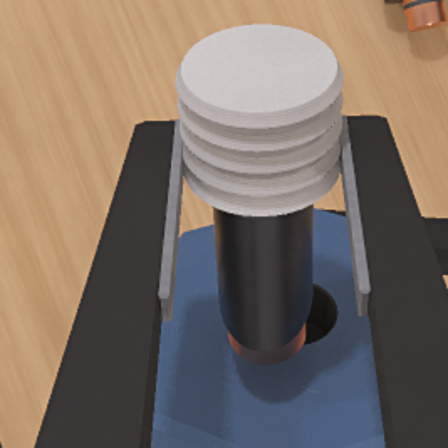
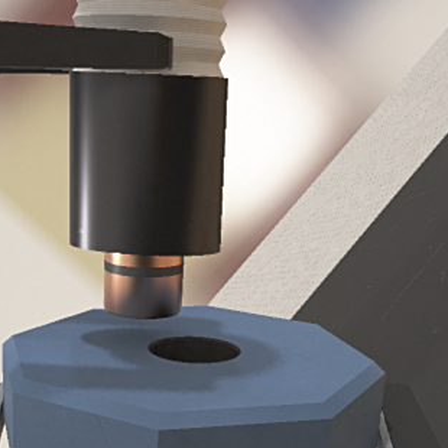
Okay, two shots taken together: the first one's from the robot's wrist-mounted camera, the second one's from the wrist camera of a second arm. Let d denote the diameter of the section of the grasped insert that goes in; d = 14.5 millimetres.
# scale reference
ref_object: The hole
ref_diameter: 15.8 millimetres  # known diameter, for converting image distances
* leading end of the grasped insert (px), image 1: (267, 334)
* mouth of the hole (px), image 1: (295, 311)
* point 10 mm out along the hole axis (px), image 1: (295, 275)
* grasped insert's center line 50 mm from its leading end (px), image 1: (260, 120)
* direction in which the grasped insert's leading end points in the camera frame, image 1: [0.02, 0.84, 0.54]
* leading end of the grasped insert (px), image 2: (142, 309)
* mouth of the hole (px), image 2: (194, 349)
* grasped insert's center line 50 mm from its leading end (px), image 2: (150, 22)
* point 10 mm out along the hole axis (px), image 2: (196, 294)
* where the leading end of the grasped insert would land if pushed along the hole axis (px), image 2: (142, 337)
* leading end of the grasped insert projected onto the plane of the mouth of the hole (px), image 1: (267, 353)
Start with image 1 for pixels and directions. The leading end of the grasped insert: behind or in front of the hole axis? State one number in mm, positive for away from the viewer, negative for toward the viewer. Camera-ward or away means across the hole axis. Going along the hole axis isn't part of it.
-10.2
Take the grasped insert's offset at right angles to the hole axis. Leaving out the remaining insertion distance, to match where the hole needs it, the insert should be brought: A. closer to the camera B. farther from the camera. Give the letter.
B
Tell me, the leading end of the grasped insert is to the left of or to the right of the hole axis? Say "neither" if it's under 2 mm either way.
left
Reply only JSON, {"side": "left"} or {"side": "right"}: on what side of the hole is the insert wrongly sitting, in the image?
{"side": "left"}
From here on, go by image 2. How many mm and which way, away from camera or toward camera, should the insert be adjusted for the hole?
6.5 mm toward the camera.
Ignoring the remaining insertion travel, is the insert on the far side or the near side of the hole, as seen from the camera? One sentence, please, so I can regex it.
It is on the far side.
